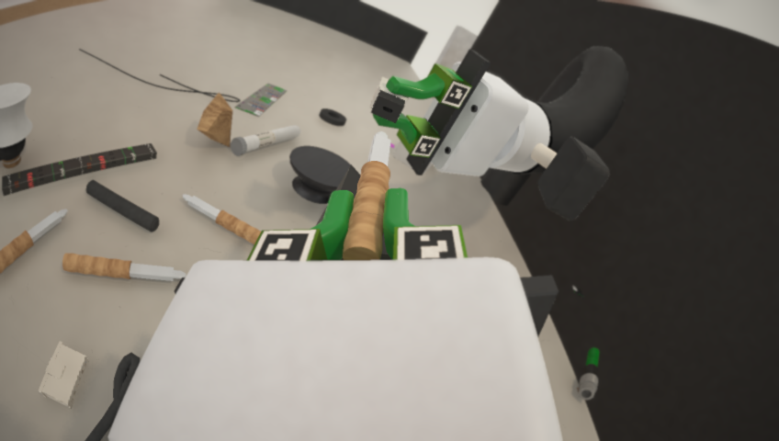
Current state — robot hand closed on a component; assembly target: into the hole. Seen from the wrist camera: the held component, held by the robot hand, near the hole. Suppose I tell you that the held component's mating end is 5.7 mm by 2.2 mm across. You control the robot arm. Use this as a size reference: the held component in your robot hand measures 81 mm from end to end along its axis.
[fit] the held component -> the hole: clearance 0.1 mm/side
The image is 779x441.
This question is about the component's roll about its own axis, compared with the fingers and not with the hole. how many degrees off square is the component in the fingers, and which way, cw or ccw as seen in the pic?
28° cw
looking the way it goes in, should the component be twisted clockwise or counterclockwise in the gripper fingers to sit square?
counterclockwise
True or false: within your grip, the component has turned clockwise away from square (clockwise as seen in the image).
True
